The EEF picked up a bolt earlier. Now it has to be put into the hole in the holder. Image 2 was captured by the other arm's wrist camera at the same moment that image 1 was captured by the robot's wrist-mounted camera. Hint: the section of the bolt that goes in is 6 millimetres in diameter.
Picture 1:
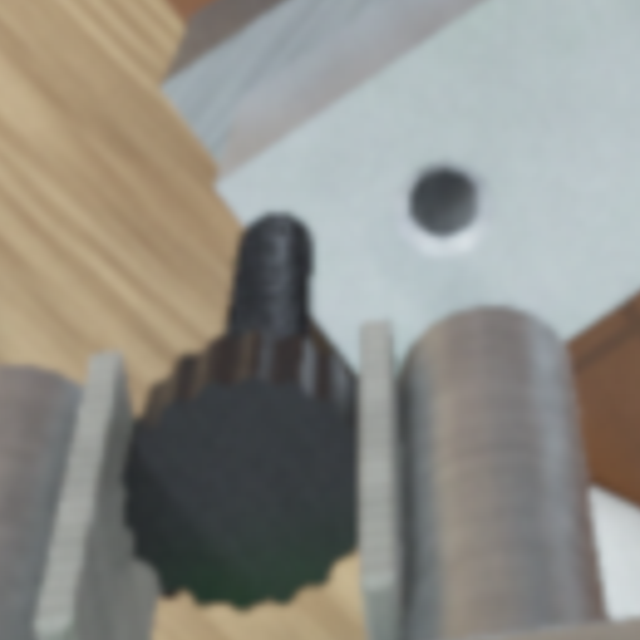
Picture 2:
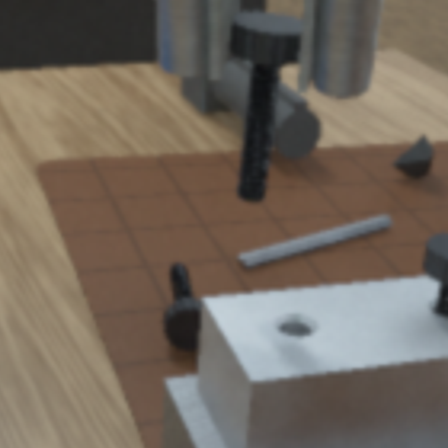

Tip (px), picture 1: (276, 246)
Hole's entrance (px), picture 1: (444, 208)
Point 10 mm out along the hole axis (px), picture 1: (447, 255)
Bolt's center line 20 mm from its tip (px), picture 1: (262, 375)
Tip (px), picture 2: (250, 196)
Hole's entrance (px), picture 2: (295, 325)
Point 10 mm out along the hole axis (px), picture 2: (301, 281)
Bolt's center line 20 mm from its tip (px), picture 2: (262, 98)
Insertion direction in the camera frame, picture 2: [-0.09, 0.86, 0.51]
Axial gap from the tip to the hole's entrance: 22.5 mm
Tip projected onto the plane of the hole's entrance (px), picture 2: (241, 296)
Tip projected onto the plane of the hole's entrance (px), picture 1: (295, 141)

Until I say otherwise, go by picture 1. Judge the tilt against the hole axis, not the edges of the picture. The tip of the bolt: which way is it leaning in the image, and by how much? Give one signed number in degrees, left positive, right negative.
2°

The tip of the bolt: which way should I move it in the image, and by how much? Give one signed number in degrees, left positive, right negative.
-2°

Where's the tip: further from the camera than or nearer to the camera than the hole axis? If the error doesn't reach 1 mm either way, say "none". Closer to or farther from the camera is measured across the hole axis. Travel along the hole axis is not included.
Nearer

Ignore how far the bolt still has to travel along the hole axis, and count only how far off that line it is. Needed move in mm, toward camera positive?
-5.9 mm

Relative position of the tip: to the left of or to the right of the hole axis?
Left

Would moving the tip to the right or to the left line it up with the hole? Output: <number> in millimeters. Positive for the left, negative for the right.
-13.6
